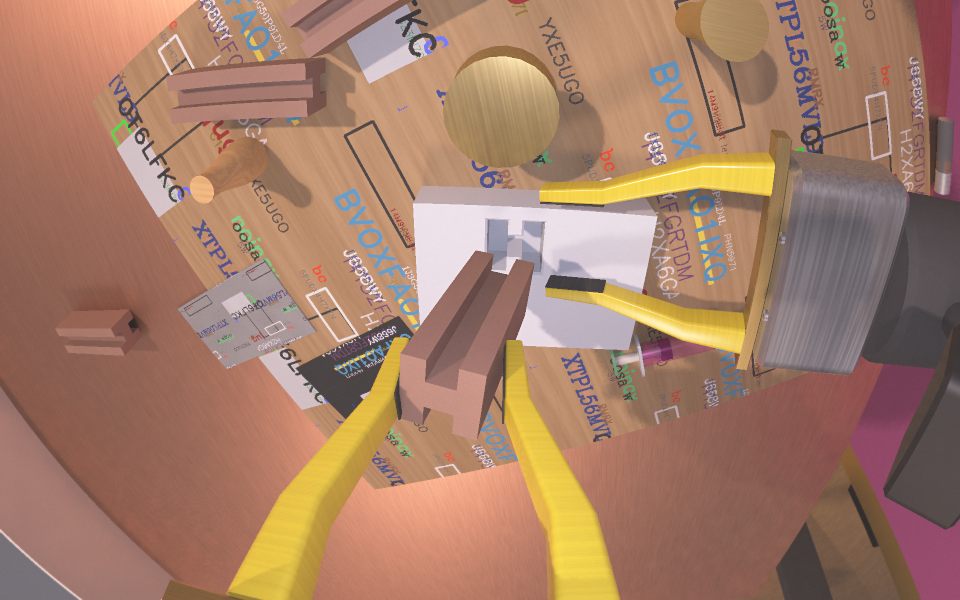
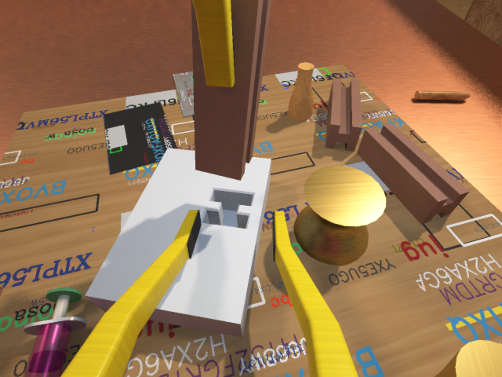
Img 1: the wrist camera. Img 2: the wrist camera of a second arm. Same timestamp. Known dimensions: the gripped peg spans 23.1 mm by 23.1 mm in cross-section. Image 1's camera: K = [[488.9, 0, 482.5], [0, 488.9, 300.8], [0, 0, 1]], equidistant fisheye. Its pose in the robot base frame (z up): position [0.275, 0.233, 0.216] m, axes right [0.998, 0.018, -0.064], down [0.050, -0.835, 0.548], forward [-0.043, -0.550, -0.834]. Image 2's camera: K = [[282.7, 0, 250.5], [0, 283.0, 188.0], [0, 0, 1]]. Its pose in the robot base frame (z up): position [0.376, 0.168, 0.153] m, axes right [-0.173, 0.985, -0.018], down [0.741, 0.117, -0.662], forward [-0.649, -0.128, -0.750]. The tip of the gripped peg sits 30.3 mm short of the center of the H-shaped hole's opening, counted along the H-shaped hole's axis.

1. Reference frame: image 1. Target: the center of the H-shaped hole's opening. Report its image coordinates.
(515, 247)

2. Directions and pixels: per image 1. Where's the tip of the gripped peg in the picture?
(500, 283)

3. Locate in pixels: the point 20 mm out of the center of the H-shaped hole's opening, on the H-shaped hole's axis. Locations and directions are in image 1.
(514, 269)

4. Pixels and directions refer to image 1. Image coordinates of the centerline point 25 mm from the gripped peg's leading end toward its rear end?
(484, 313)

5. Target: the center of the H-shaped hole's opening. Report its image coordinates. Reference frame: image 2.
(228, 207)

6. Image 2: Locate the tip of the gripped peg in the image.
(225, 163)

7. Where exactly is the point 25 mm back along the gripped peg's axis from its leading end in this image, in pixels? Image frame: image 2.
(227, 117)

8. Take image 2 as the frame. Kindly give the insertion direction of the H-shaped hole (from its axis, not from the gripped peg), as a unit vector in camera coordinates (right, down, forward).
[0.02, 0.66, 0.75]

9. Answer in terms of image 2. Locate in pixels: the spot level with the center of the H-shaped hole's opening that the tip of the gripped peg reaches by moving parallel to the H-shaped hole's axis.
(229, 200)

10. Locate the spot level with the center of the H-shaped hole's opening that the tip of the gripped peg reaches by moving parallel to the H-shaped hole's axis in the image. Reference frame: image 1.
(503, 248)

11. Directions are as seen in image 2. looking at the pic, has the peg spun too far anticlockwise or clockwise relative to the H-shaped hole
clockwise

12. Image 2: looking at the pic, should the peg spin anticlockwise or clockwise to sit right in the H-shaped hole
anticlockwise

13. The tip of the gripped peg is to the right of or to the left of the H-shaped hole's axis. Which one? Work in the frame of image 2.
Right

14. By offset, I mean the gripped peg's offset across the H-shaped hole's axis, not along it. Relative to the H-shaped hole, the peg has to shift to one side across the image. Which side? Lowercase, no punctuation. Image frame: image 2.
left

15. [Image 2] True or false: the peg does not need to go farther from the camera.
True

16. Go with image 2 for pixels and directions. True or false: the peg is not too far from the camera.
False

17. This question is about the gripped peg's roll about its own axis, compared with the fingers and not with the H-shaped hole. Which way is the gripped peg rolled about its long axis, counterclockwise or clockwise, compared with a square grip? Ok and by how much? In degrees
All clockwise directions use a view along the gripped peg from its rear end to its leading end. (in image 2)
7° clockwise

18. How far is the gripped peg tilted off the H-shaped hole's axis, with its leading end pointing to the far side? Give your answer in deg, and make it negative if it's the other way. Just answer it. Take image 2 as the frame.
-9

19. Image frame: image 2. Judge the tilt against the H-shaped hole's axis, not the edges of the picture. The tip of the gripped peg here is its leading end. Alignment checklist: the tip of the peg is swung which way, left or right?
left

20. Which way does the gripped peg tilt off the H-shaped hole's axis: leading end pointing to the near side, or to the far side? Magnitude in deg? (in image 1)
5° to the far side

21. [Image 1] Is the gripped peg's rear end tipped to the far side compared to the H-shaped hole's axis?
No
